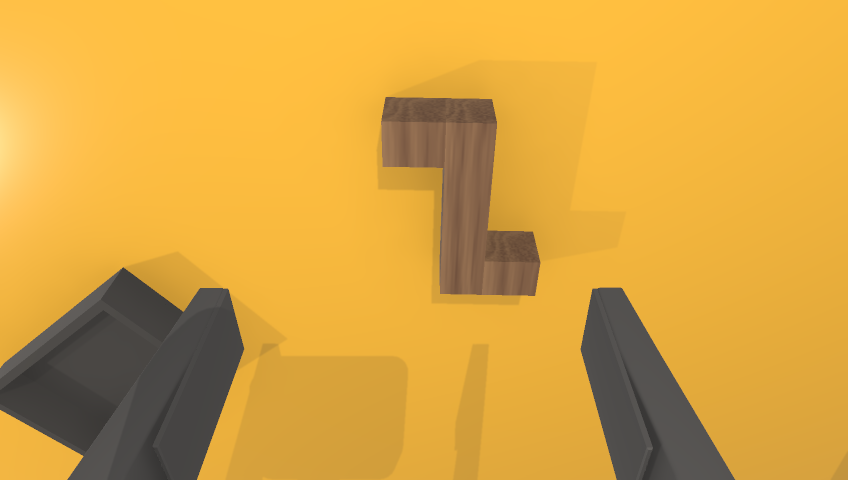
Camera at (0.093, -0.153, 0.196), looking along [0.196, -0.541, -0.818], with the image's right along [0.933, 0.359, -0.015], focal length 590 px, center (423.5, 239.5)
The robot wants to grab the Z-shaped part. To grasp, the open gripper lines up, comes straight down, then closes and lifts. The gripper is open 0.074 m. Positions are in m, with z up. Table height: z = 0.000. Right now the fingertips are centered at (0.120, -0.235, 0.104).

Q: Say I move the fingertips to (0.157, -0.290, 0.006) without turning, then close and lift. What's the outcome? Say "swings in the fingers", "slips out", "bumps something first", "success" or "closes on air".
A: success

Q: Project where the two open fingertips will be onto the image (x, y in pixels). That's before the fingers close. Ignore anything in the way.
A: (367, 273) and (548, 273)

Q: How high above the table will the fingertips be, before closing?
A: 0.006 m
